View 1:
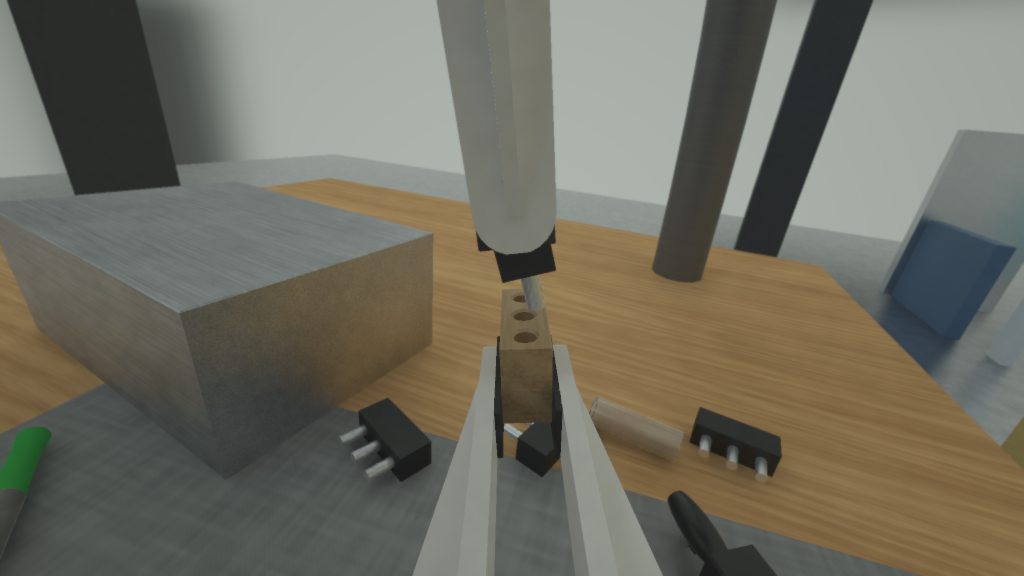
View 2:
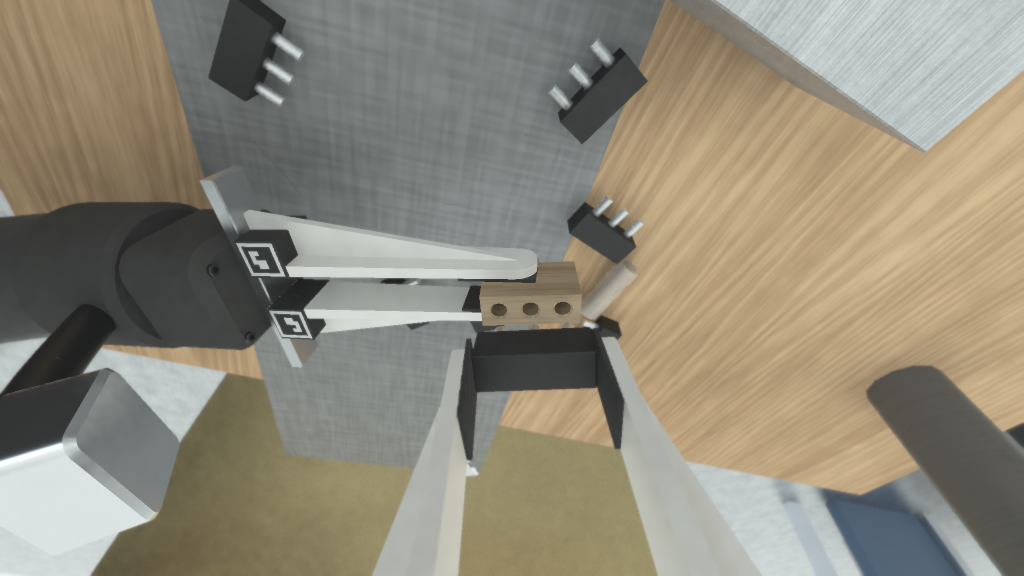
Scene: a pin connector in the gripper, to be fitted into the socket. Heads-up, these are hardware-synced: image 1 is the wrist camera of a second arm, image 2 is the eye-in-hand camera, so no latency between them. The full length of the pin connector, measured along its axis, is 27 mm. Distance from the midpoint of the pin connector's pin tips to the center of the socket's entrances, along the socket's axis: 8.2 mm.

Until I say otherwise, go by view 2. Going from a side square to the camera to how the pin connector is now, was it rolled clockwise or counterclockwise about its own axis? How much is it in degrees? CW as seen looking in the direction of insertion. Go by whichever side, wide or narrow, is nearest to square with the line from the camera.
3° counterclockwise
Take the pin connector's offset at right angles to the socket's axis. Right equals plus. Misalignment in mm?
1 mm
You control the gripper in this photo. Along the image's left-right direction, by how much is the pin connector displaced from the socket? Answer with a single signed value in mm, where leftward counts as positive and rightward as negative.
-1 mm
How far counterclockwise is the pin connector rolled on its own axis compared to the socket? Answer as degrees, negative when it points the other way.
2
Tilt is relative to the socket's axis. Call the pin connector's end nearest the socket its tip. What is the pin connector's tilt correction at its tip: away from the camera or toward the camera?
The tip needs 11° toward the camera.
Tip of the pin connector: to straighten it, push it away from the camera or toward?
Toward
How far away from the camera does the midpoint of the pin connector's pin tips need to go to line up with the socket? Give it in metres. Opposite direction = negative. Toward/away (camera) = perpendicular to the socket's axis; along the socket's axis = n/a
-0.003
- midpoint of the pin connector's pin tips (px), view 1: (532, 287)
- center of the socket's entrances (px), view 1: (523, 314)
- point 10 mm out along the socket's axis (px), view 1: (523, 283)
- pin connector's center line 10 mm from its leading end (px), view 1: (525, 255)
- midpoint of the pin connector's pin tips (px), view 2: (534, 329)
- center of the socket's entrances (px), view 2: (530, 310)
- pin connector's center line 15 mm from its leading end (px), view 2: (534, 352)
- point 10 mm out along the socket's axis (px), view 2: (531, 327)
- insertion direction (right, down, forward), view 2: [0.02, -0.56, 0.83]
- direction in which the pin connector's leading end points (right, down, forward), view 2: [0.05, -0.39, 0.92]
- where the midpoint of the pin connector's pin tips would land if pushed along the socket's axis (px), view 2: (533, 315)
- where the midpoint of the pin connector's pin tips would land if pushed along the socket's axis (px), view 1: (532, 312)
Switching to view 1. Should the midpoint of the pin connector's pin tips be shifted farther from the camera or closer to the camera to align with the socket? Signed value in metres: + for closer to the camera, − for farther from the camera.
0.001
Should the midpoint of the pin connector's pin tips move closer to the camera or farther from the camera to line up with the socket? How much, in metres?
0.001 m closer
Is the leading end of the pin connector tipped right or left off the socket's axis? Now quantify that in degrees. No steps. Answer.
11° right
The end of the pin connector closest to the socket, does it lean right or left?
It leans right.
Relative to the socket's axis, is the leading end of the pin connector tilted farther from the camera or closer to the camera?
farther
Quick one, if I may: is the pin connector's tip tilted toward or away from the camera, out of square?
Away
